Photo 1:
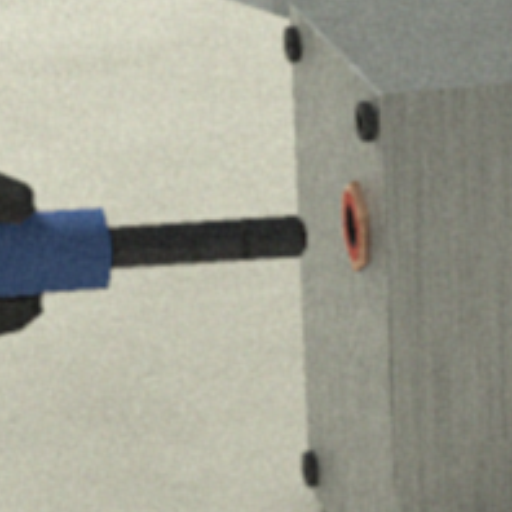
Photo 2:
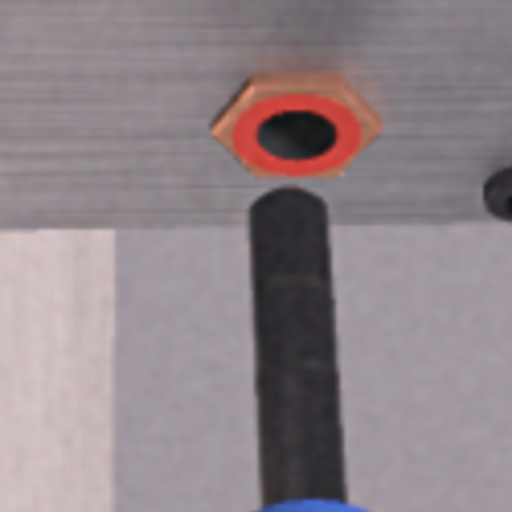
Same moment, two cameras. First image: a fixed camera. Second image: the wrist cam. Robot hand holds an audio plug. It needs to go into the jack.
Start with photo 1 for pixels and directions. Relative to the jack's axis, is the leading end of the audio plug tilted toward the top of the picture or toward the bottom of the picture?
Down
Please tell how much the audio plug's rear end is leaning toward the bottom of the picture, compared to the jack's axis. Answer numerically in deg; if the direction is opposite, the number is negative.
-2
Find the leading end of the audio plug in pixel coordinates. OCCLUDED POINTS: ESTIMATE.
x=304, y=235
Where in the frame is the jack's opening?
x=351, y=226
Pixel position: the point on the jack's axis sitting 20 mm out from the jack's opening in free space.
x=218, y=239
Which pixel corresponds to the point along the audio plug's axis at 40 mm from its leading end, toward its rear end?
x=36, y=252
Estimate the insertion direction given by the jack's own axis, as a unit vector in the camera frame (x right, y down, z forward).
[0.99, -0.08, 0.09]
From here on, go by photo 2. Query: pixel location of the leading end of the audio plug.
x=287, y=203
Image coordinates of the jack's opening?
x=296, y=135
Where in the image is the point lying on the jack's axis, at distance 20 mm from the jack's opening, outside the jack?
x=300, y=342
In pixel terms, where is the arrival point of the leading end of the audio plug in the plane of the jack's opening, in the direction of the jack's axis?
x=286, y=133
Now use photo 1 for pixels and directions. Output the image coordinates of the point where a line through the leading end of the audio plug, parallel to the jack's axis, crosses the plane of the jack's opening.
x=351, y=231
